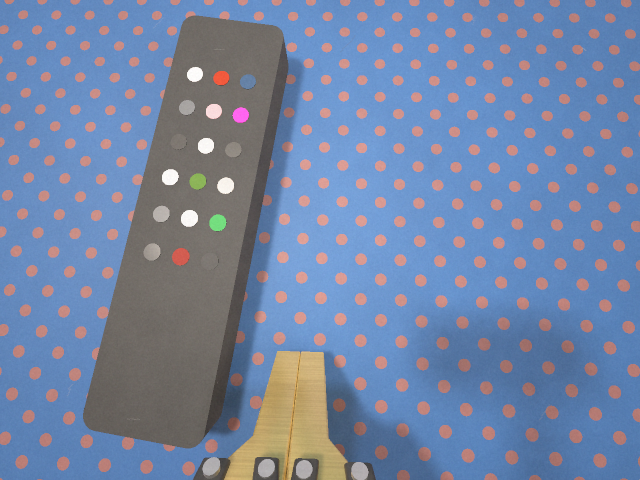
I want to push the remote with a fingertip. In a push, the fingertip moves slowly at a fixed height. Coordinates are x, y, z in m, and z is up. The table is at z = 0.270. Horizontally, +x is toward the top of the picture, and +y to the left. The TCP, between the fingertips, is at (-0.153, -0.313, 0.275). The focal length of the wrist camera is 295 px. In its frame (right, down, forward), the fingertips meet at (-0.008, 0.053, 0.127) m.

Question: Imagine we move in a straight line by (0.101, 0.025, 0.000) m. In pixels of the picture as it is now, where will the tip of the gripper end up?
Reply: (249, 142)

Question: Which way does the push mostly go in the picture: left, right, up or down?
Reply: up

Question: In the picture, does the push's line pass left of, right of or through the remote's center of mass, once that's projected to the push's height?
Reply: Right of it

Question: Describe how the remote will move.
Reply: It slides, and turns counterclockwise by about 10° (seen from above).

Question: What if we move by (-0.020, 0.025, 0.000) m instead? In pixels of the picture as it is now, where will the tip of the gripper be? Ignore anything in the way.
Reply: (240, 414)
